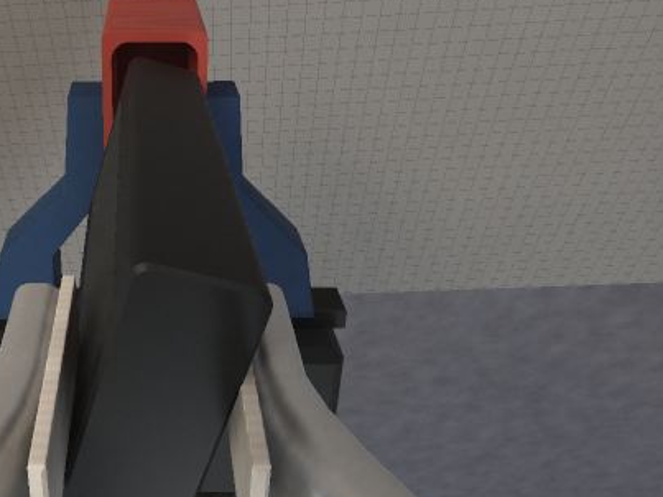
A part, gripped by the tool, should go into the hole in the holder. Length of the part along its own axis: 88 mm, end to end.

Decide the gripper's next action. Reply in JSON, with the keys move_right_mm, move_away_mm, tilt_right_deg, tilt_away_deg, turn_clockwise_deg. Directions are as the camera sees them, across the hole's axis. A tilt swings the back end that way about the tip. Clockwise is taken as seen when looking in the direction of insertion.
{"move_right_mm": 2.7, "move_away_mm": -0.6, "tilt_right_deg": -1, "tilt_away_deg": 2, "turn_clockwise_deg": -16}

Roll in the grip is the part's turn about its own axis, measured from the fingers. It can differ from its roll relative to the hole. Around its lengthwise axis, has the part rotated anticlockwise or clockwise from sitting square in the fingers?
Clockwise

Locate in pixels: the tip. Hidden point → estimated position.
(142, 149)

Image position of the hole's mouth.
(154, 134)

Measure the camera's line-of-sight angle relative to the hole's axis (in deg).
21°

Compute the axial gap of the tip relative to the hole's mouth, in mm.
7 mm

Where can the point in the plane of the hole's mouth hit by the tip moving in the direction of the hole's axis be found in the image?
(142, 137)
